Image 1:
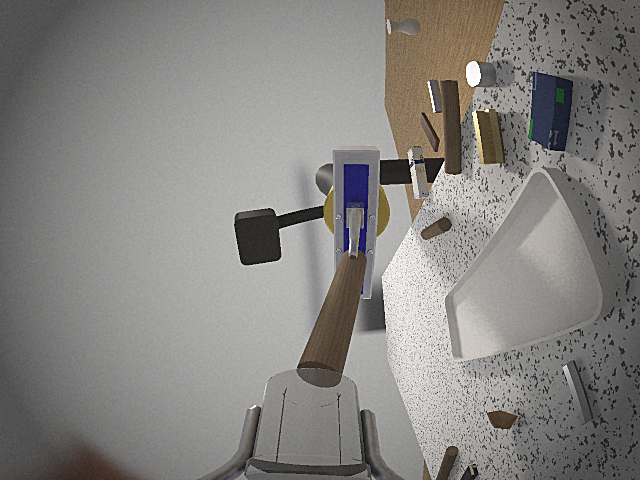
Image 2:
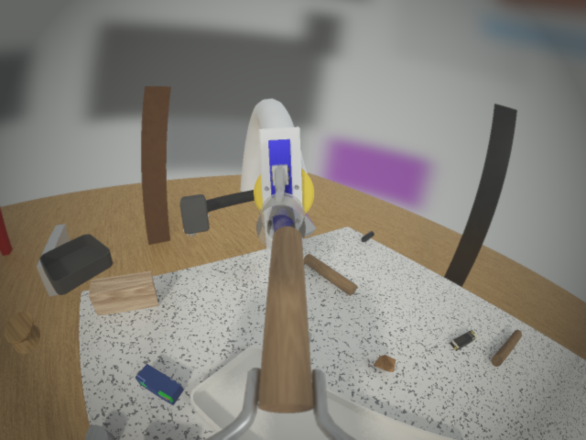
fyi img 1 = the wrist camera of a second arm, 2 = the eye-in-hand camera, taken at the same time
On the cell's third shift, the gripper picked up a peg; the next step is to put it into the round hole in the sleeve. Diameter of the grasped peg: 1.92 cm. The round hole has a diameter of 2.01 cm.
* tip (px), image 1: (318,375)
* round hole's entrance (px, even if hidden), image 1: (311,393)
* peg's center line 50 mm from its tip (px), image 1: (341,303)
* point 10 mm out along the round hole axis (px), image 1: (312,372)
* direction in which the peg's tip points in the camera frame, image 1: [-0.25, 0.40, -0.88]
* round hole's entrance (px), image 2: (281,229)
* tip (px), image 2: (287,238)
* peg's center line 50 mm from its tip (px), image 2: (286,300)
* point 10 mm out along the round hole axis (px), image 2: (280,234)
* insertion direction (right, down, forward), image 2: [-0.02, -0.30, 0.95]
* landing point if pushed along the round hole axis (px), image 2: (287,232)
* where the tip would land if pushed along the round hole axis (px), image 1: (317,399)
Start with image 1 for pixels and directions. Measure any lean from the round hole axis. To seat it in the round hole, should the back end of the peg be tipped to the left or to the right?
left
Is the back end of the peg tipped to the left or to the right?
right
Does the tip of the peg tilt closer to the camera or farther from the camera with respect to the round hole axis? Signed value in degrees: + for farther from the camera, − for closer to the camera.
1.1
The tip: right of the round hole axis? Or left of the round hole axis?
right
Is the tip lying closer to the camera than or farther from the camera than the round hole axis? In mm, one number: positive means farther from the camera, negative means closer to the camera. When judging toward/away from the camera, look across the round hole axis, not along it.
4.2
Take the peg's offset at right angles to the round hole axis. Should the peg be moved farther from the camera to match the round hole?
No
